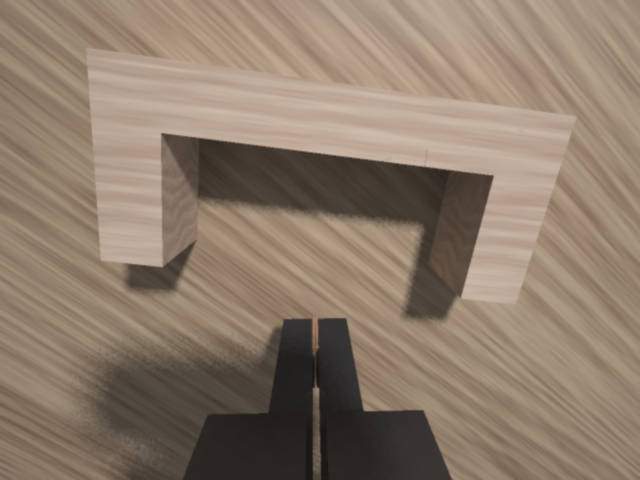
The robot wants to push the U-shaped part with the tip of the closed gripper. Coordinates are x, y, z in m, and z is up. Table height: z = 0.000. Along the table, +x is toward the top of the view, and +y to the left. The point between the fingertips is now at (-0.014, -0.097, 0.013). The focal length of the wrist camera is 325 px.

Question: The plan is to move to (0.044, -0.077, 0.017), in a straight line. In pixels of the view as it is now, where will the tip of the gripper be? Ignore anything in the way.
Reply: (238, 145)

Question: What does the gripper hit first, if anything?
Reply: The U-shaped part
